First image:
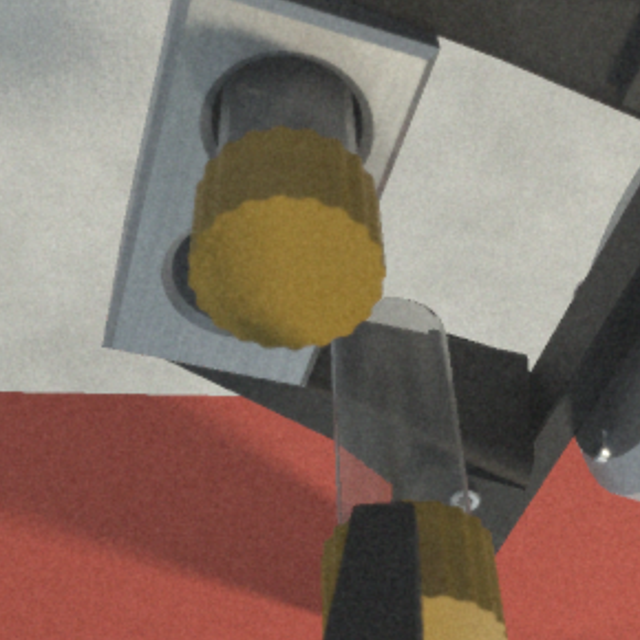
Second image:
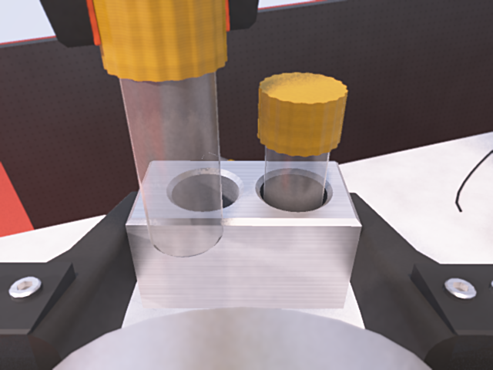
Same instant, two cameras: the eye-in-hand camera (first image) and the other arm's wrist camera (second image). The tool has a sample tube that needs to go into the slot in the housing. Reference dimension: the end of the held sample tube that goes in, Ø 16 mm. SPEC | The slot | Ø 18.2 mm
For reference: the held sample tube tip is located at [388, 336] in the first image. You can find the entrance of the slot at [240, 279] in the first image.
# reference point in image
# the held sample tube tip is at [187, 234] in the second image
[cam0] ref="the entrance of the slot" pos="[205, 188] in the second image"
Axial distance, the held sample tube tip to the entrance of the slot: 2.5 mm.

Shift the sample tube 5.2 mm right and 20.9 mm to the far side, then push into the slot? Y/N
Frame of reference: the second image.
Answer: Yes. It's already straight, so go ahead.
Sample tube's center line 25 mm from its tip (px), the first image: [400, 471]
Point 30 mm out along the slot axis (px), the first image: [233, 443]
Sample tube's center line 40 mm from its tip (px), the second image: [165, 46]
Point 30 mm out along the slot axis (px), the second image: [198, 78]
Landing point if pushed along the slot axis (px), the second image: [188, 242]
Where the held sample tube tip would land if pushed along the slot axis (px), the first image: [387, 324]
